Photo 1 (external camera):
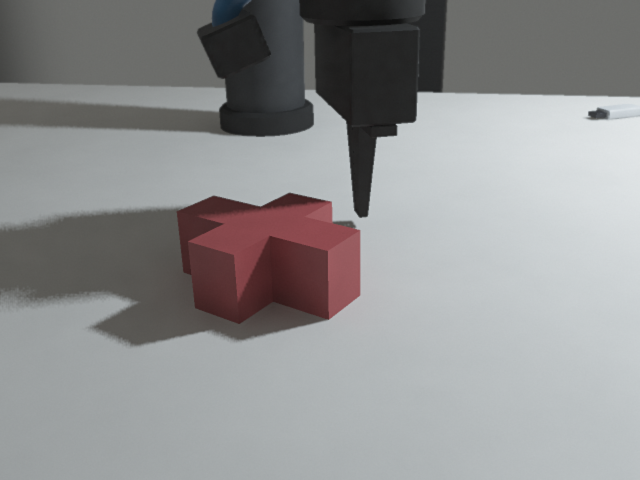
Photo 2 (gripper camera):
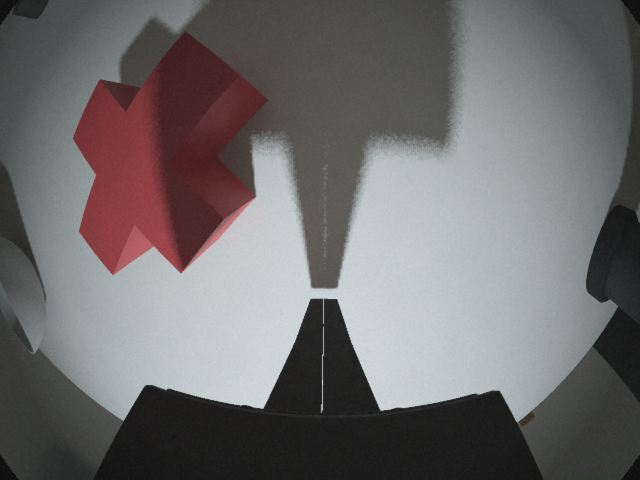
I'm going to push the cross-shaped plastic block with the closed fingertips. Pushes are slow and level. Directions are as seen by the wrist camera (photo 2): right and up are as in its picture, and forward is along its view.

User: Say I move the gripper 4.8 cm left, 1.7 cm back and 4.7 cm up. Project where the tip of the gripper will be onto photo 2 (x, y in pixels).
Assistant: (210, 197)

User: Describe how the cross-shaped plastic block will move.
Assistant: It slides along with almost no turn.

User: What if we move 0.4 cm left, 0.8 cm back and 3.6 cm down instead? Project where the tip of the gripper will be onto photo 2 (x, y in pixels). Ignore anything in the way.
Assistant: (315, 377)

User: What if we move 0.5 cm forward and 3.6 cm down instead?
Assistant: (323, 364)
